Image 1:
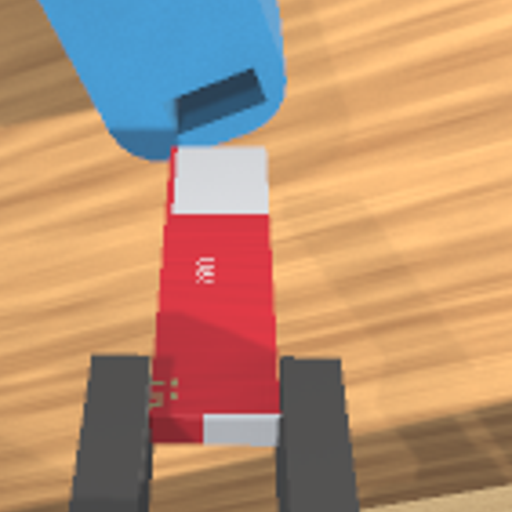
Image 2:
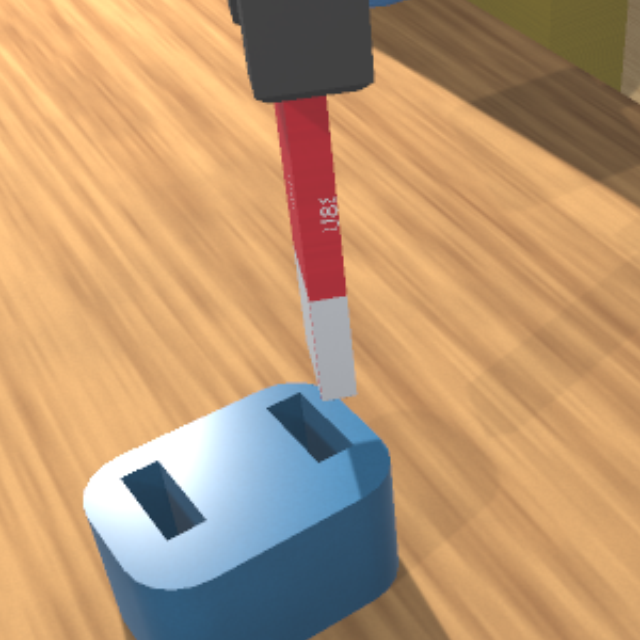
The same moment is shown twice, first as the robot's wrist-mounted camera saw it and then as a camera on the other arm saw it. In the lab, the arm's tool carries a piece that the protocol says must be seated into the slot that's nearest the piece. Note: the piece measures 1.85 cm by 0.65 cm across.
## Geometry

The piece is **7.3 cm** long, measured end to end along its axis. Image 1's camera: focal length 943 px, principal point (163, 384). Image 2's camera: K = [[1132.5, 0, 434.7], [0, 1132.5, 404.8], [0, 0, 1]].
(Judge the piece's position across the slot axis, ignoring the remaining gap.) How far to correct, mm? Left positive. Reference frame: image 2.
6 mm

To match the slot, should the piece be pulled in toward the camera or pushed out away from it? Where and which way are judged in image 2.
Pulled in

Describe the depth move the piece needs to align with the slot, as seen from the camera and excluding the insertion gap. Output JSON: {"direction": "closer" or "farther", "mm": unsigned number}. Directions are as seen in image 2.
{"direction": "closer", "mm": 1}

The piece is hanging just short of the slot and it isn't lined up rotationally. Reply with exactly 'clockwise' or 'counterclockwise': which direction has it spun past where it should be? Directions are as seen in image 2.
clockwise
